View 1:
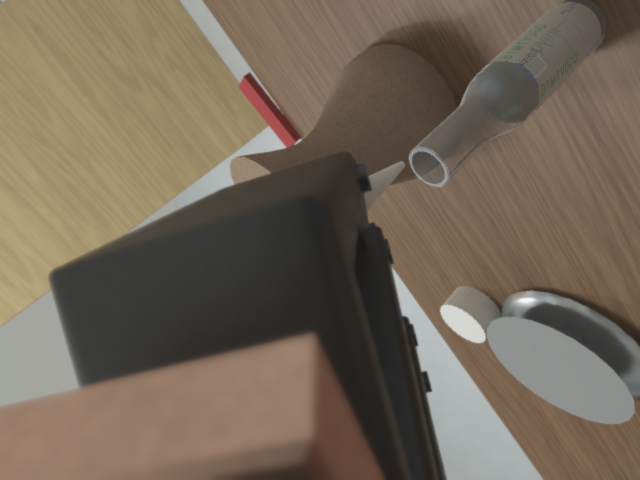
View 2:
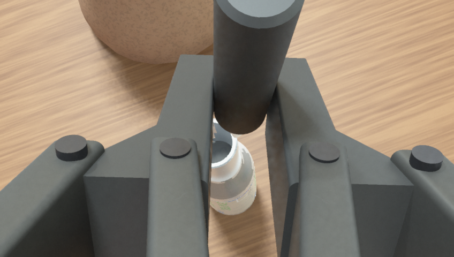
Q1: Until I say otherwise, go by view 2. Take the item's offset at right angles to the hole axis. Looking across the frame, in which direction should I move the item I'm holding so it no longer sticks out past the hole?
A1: To the left.

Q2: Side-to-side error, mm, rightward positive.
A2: 7.2 mm

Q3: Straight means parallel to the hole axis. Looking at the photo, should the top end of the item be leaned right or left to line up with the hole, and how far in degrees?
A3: Left, 5°

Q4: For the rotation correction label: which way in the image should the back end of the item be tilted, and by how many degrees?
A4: Left, 5°
